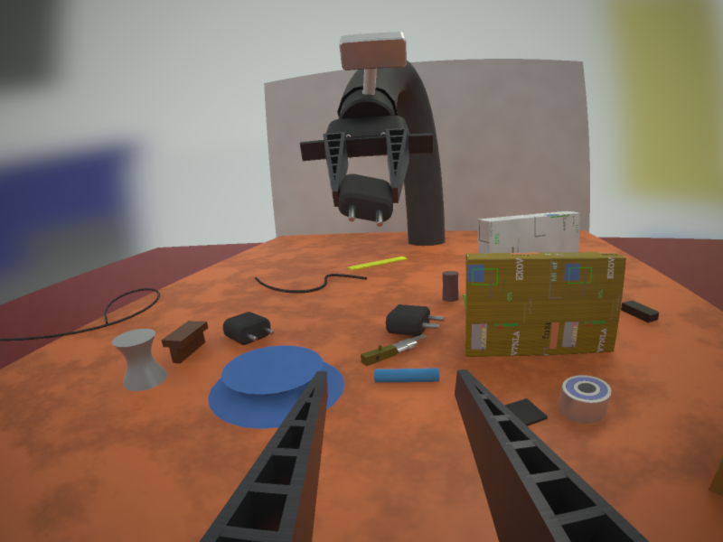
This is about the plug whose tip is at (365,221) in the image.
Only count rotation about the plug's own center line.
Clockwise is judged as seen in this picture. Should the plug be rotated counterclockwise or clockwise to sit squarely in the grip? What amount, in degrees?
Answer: counterclockwise, 17 degrees
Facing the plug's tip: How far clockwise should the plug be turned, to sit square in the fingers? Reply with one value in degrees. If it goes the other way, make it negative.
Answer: -17
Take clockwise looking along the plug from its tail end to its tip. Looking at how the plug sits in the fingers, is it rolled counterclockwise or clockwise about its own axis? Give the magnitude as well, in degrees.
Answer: counterclockwise, 17 degrees
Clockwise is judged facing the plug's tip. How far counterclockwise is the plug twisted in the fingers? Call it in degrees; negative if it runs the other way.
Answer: -17
